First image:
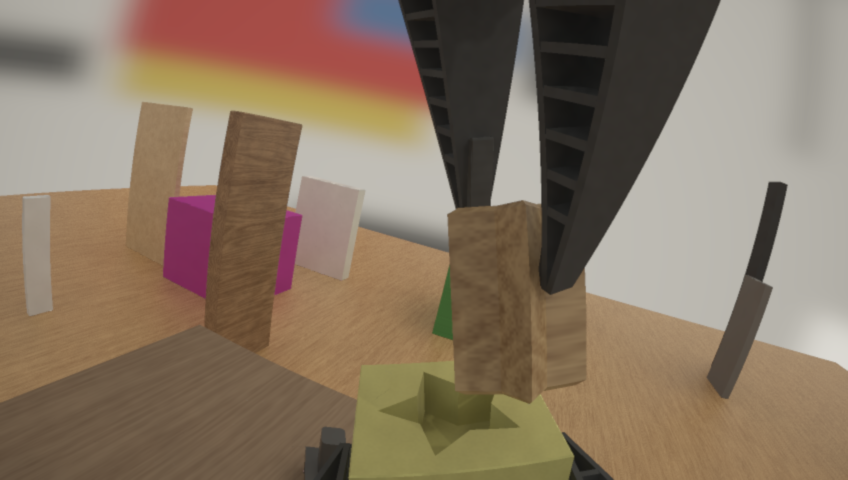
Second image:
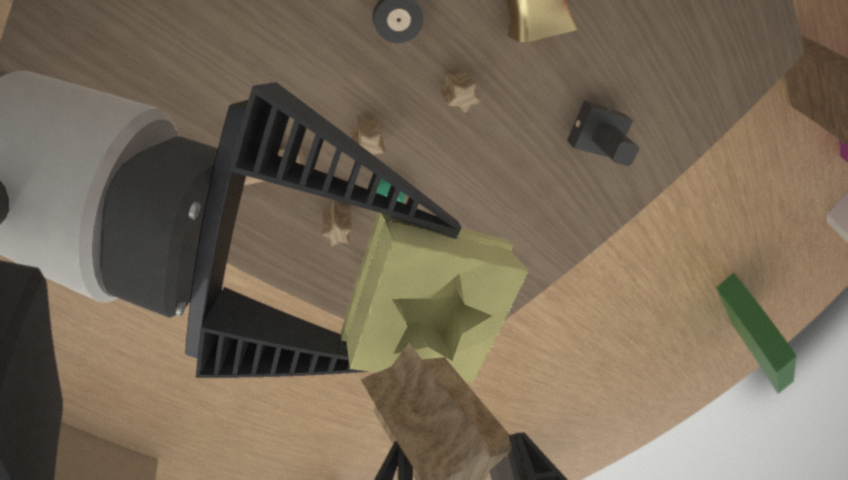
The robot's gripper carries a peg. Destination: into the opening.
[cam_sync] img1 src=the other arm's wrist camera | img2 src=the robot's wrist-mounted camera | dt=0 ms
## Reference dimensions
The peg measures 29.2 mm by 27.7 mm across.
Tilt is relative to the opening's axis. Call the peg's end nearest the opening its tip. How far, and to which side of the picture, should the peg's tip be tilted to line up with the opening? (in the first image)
4.0° to the left
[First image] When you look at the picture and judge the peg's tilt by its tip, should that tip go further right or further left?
The tip should go further left.
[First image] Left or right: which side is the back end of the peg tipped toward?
Left
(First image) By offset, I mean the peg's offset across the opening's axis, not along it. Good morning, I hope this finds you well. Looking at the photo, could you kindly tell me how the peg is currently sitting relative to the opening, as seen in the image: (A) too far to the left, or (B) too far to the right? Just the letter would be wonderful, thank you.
B
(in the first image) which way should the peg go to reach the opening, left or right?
left
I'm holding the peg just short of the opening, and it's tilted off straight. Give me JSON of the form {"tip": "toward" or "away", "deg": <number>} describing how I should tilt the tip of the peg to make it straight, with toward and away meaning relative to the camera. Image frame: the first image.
{"tip": "away", "deg": 16.7}
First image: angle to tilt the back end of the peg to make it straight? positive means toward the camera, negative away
+16.7°
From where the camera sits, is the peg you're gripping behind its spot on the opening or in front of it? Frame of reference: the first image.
In front
